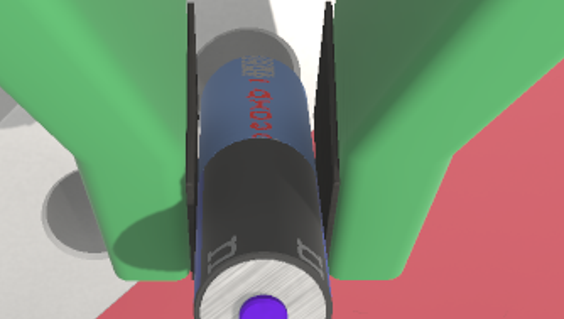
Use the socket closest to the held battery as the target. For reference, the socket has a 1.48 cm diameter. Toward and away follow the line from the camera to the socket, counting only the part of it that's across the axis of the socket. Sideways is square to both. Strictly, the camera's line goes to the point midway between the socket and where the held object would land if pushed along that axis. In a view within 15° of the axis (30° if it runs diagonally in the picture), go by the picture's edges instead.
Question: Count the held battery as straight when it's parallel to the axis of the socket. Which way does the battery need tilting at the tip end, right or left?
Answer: Left
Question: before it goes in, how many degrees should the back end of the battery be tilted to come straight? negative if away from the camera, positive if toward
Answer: -7.1°
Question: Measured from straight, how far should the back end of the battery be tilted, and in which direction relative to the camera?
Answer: 7.1°, away from the camera
